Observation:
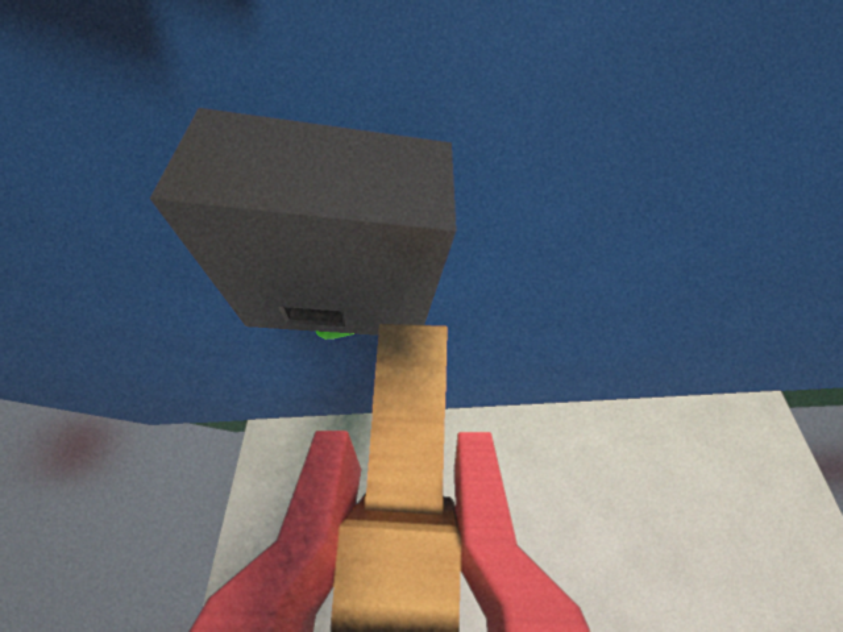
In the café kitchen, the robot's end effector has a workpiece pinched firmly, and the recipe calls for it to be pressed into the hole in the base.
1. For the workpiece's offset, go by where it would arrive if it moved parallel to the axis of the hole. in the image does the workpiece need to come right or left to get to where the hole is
left
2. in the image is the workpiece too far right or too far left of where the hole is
too far right
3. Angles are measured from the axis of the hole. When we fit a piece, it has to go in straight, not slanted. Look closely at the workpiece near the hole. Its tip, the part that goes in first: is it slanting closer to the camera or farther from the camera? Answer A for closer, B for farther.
A
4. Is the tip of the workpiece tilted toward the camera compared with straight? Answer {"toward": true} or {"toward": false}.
{"toward": true}
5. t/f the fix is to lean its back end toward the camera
true
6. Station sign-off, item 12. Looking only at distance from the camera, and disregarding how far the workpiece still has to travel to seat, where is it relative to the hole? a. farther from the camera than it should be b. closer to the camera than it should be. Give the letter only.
b
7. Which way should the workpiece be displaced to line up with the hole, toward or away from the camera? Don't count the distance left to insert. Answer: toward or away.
away
